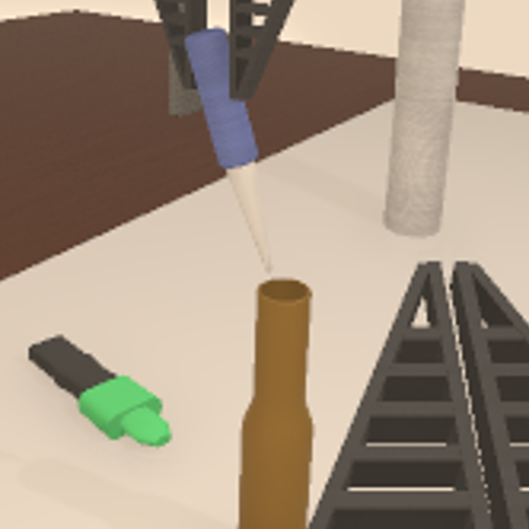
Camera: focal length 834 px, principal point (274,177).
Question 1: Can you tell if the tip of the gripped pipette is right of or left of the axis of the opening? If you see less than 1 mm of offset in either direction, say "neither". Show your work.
Leading end at (269,271), opening at (284,290)
Gap along the axis ≈ 4.9 mm
Pushed straight in, it lands at (268,284)
Its miss has a component of 15.8 px left
Scale that way ≈ 3.0 px/mm
Offset = 15.8 / 3.0 = 5.3 mm
Answer: Left
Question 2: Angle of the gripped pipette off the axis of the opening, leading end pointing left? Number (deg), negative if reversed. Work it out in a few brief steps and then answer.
Leading end at (269,271)
50 mm back along its center line: (230,130)
If it were straight, that would be at (275,126)
The difference has a component of 44.8 px left
At about 3.18 px/mm, that's 44.8 / 3.18 = 14.1 mm
Its rear end leans asin(14.1 / 50) = 16° that way, so its leading end points right
Answer: -16
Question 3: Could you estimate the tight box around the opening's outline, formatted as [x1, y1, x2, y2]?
[260, 279, 308, 301]
